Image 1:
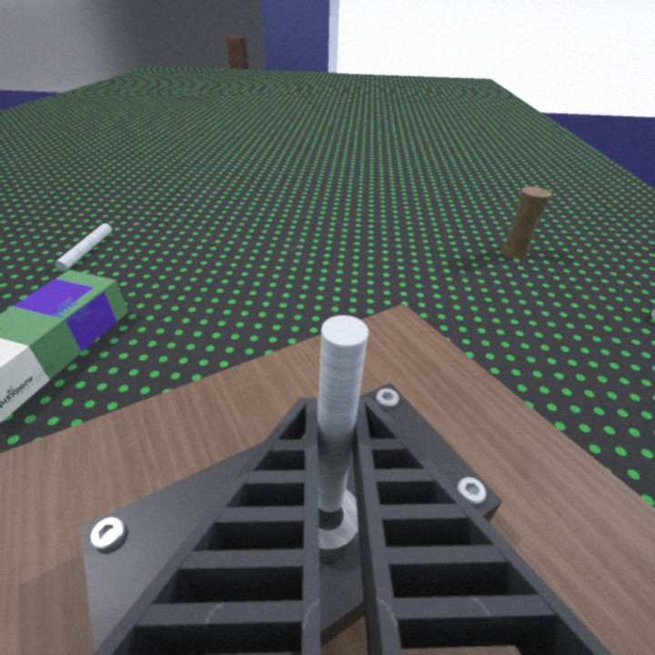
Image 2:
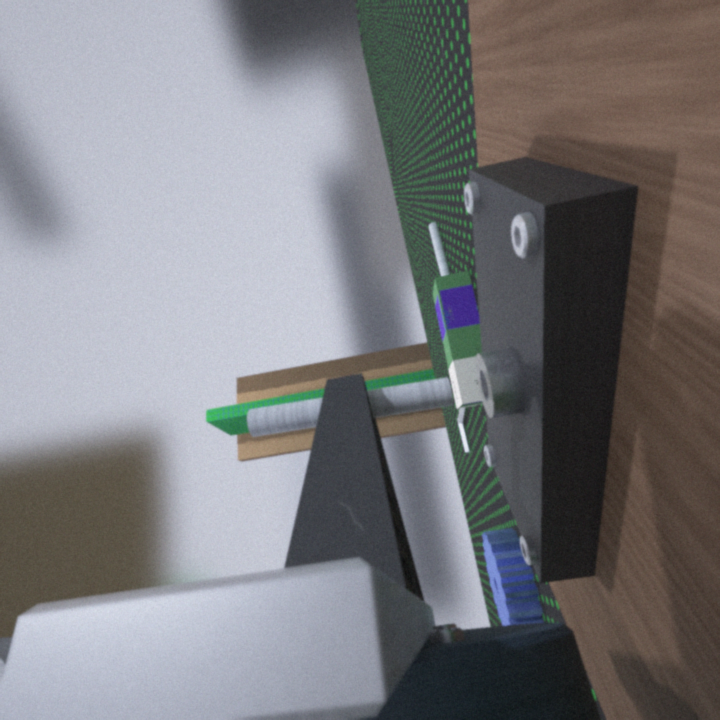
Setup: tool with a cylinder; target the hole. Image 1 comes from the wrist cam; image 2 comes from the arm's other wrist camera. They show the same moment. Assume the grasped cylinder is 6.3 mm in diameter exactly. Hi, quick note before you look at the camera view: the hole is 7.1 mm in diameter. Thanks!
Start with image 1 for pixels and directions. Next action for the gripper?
It's lined up and straight, so slide it straight in.
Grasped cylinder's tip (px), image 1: [329, 497]
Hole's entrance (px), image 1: [327, 514]
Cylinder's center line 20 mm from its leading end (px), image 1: [334, 441]
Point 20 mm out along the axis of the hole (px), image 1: [330, 465]
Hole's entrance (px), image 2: [484, 385]
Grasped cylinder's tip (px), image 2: [449, 391]
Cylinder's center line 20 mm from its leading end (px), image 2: [361, 405]
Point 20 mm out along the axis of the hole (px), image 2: [395, 401]
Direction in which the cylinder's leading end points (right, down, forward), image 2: [0.98, -0.17, -0.07]
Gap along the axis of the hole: 7.7 mm
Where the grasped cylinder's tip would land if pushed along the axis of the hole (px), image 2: [484, 385]
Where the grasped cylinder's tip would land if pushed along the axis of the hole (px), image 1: [328, 514]
